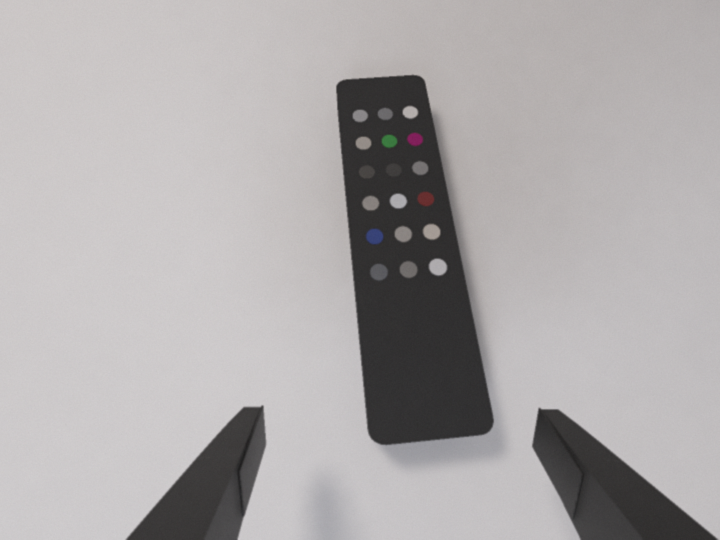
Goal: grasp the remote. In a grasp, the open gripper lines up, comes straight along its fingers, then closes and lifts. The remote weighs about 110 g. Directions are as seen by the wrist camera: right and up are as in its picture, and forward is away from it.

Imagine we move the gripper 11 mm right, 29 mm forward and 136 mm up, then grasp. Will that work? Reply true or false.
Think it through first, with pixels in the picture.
Open fingertips: (313, 32) and (531, 35)
Their height above the table: 61 mm
Way in: clear.
Between the pads: nothing. They close 61 mm to the side of it.
Answer: false

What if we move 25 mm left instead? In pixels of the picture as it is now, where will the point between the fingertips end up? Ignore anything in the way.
(318, 426)

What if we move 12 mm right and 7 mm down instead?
(440, 450)
